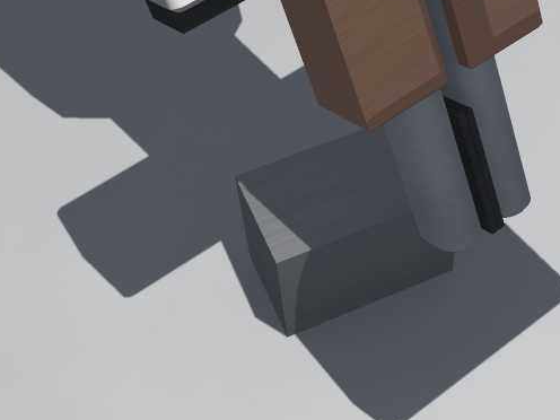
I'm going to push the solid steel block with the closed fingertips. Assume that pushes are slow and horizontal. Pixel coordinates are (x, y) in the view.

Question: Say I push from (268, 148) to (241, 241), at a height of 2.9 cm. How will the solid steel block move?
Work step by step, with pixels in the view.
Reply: In the view, it goes mostly down.
The center of mass is at (348, 225). Projected to the push's height, it's at (348, 210).
The push's line passes left of the center of mass.
Pushing down, left of the center of mass, turns it counterclockwise.
Answer: It slides, and turns counterclockwise by about 30° (seen from above).
